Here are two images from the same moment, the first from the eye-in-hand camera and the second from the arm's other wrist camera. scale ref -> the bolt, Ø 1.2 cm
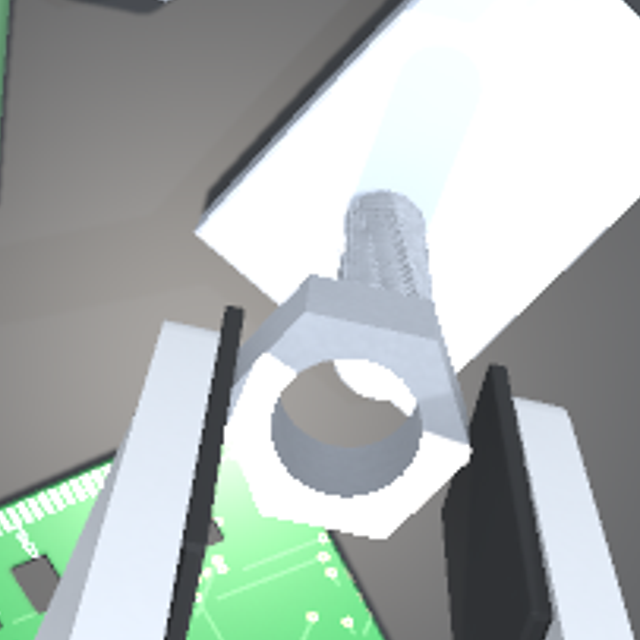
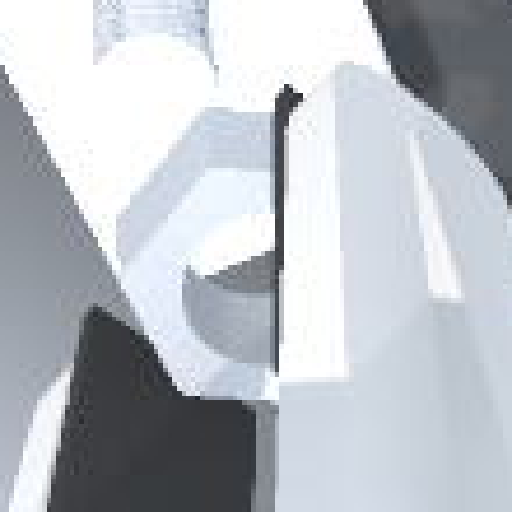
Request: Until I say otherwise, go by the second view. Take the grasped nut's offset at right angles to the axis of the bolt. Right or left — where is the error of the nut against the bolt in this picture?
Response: Right
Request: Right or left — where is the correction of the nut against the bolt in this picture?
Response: Left
